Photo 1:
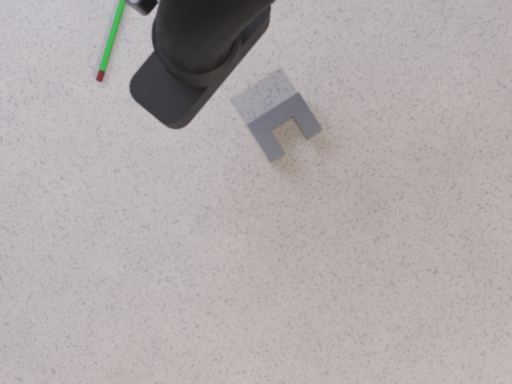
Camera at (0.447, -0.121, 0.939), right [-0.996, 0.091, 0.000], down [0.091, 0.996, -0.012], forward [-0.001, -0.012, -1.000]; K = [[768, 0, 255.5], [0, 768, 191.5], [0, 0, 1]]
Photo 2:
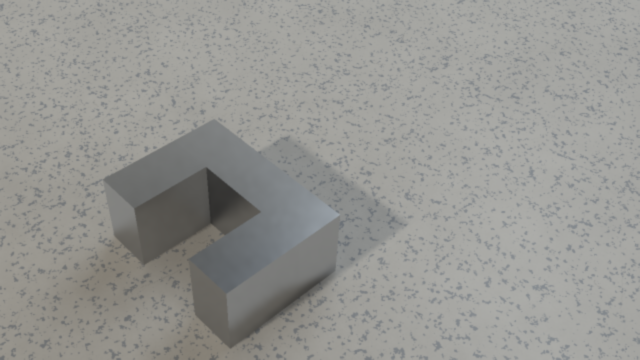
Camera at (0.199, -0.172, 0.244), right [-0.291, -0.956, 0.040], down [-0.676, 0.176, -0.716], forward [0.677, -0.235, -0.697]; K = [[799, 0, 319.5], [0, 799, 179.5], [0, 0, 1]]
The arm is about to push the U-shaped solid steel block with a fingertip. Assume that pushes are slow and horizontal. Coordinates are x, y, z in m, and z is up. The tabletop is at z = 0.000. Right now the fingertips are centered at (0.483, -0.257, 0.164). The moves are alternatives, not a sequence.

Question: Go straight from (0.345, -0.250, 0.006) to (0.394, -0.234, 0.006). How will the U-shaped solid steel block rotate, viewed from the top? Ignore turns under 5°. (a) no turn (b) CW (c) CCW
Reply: c

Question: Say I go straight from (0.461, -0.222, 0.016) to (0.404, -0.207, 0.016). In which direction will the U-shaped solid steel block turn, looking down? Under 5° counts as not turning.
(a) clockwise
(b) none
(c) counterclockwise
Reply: c

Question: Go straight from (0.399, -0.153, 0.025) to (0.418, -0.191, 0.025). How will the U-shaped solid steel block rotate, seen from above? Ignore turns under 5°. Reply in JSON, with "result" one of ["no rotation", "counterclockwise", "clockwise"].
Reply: {"result": "clockwise"}
